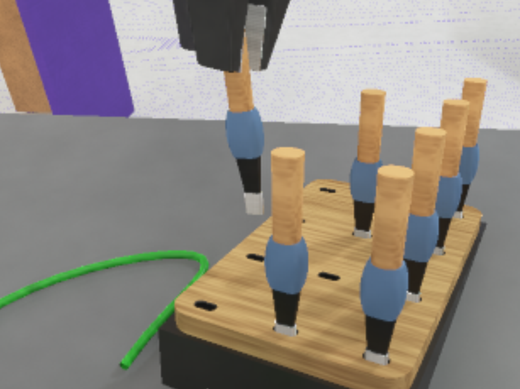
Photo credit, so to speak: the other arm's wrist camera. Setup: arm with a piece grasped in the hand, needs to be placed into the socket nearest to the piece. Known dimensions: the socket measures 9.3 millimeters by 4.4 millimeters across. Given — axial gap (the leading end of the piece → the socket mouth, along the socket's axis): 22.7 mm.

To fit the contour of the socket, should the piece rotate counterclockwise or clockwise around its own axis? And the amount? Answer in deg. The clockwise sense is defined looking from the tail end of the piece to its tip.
Unclear from this view: probably between 35 deg clockwise and 6 deg counterclockwise. A closer look or another angle would help.
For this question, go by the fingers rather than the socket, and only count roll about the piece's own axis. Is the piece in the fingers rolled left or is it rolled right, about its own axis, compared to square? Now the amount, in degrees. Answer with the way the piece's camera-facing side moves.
Hard to tell from this view: somewhere between 3 deg left and 39 deg right. I'd look again from closer, or from another side.
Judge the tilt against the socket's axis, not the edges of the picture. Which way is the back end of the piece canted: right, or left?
It's canted left.
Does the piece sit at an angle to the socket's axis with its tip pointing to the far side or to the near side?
Near side
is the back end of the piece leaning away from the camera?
yes
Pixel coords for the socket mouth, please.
[256, 257]
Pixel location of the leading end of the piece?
[255, 212]
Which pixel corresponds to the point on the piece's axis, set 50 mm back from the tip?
[240, 100]
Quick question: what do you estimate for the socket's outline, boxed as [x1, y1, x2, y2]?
[246, 253, 265, 261]
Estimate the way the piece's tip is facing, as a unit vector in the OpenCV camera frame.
[0.10, 0.90, 0.43]
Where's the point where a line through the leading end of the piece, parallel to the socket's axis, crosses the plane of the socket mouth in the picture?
[256, 257]
